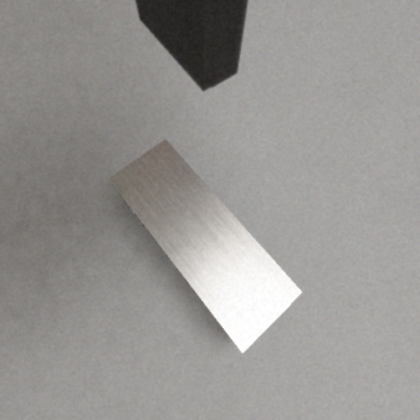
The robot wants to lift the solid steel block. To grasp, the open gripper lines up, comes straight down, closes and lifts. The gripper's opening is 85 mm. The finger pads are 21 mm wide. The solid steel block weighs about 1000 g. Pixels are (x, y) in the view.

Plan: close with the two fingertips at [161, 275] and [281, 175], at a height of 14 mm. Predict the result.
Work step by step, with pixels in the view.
Way in: clear.
The fingers overlap it by 28 mm from their tips.
Width at the pads: 33 mm
Once gripped, the pads press on it head-on.
Weight: about 1000 g
Center of mass: [199, 241], 1 mm horizontally from the middle of where it's gripped
The pads can hold that.
Answer: It's held firmly, and lifts cleanly.
